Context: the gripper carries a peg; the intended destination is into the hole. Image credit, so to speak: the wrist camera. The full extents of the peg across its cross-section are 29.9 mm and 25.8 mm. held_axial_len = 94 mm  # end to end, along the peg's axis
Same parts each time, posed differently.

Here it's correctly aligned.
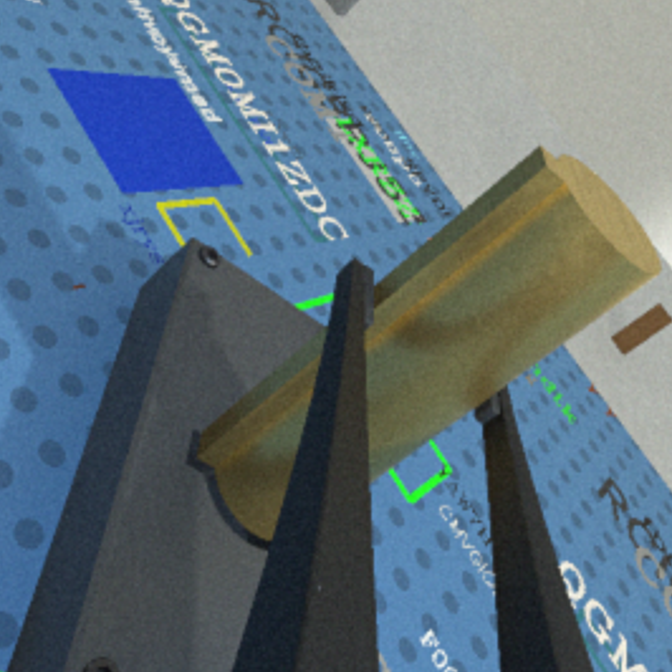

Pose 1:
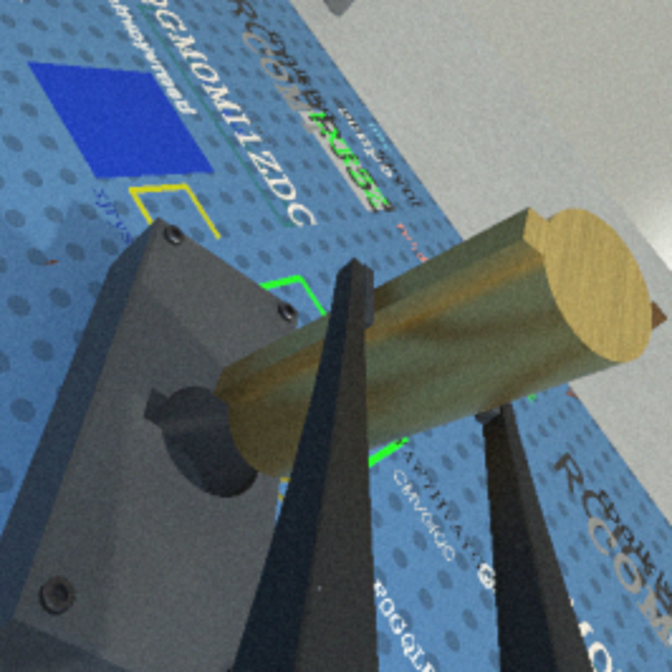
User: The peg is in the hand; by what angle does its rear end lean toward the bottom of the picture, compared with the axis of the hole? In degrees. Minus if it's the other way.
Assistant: 9

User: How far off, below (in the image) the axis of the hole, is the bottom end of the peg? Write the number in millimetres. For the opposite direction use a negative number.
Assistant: 5.8

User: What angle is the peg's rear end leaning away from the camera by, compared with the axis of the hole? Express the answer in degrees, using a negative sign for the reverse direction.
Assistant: -18

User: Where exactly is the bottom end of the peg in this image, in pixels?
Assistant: (277, 419)

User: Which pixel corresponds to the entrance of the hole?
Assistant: (212, 439)

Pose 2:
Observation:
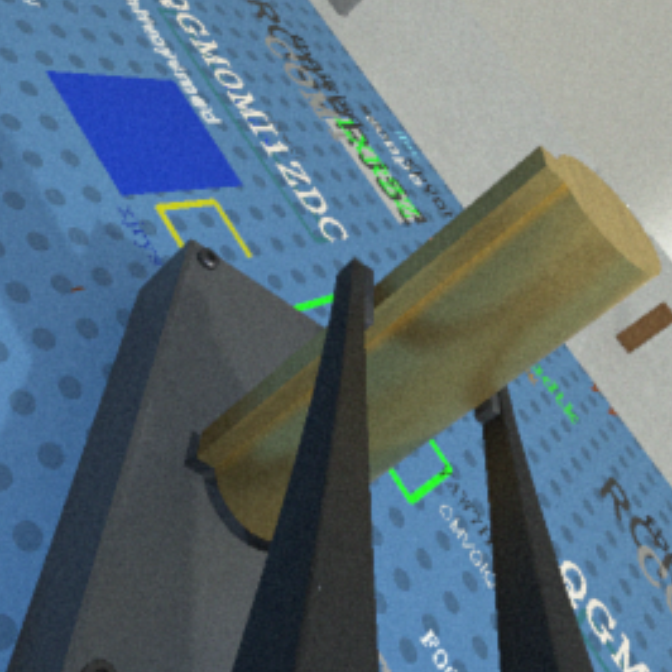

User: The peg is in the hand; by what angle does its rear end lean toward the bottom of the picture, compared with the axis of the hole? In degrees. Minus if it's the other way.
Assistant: 0

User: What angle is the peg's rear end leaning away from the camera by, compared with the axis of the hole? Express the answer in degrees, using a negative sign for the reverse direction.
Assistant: 0

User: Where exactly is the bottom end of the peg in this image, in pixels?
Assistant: (264, 482)

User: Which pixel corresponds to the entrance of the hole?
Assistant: (257, 487)

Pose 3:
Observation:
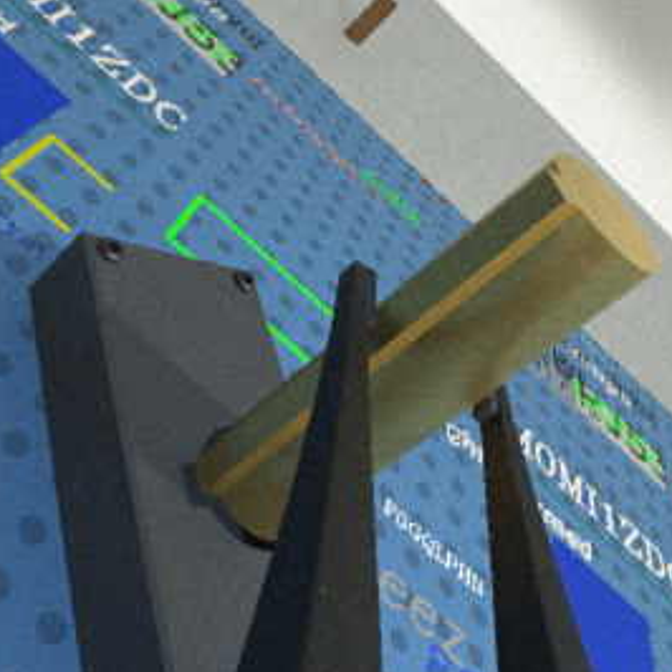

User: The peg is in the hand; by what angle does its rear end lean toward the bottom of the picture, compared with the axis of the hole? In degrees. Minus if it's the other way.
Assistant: 0

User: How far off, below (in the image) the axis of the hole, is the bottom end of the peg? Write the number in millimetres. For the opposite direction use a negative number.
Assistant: 0.3

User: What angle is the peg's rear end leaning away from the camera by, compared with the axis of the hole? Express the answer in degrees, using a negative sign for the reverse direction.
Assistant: 0

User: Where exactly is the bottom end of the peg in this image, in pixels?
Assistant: (262, 481)

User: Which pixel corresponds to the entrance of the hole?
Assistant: (253, 485)

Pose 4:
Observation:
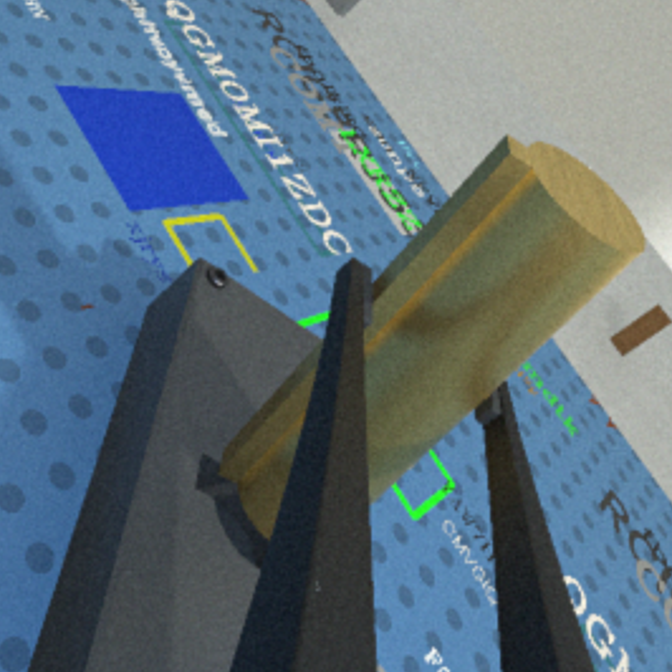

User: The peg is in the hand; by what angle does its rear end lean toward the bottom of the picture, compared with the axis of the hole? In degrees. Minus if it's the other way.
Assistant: -6

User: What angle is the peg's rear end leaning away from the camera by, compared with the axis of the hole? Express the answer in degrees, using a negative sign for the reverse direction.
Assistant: -5

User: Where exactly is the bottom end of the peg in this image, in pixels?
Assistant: (289, 495)

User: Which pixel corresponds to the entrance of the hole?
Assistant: (266, 509)

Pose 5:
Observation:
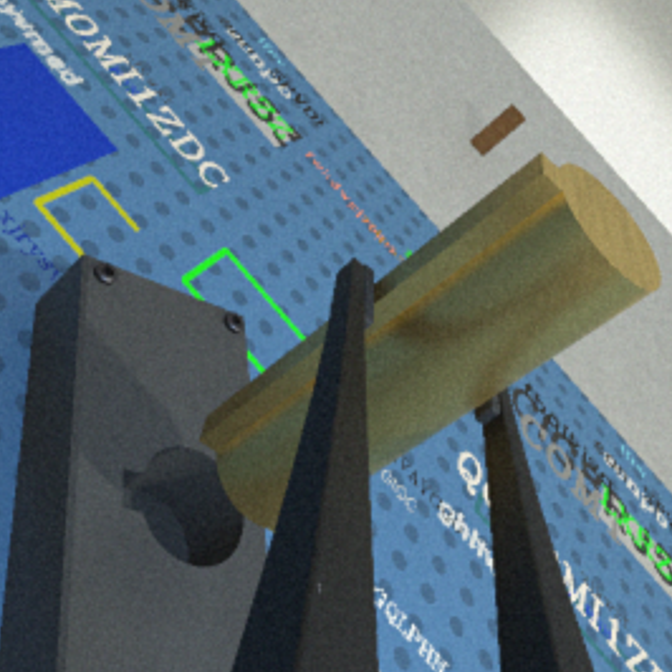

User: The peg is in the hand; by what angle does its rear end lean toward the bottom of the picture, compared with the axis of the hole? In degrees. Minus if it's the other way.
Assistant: 1

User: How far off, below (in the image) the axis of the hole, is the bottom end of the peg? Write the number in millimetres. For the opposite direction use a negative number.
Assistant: 3.6

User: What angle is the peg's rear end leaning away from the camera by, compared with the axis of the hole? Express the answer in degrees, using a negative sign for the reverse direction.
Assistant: -2

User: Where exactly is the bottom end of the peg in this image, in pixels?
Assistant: (265, 470)

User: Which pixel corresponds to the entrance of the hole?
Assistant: (193, 504)

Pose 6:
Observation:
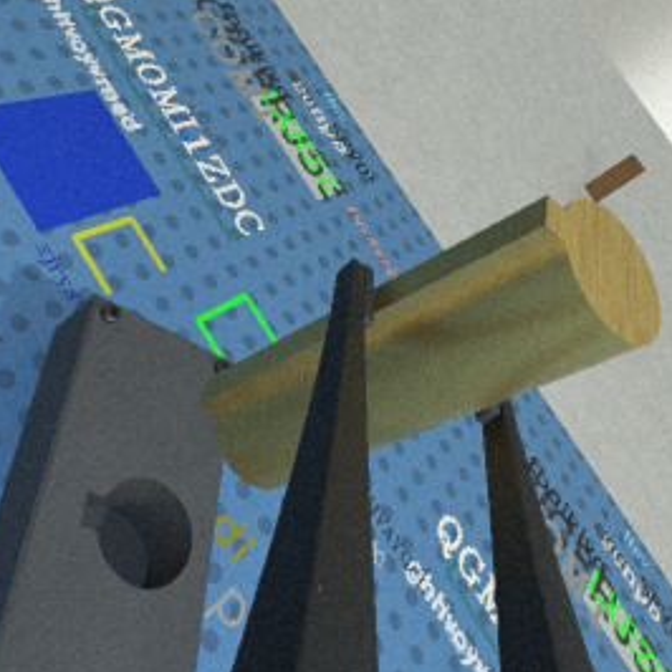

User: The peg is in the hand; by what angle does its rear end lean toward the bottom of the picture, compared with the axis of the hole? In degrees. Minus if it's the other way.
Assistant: 5

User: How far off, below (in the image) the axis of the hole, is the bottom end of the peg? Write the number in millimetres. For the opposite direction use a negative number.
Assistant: -5.5

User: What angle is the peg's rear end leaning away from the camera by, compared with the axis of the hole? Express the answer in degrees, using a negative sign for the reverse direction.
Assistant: -5

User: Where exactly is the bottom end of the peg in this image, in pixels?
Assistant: (263, 429)

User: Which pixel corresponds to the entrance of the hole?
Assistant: (146, 531)

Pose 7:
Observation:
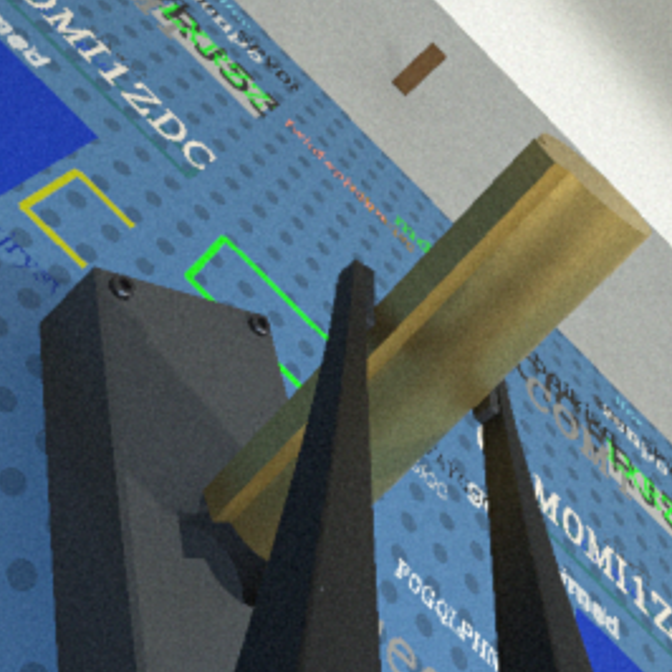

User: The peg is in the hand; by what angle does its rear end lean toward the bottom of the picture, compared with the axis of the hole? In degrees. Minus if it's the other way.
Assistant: -7

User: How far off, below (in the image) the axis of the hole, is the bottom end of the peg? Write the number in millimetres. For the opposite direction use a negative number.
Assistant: -2.2

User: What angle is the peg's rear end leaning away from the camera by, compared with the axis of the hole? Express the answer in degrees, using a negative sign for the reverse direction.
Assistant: 5

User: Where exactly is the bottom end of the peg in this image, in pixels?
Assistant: (273, 511)

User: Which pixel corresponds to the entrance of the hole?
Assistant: (253, 539)
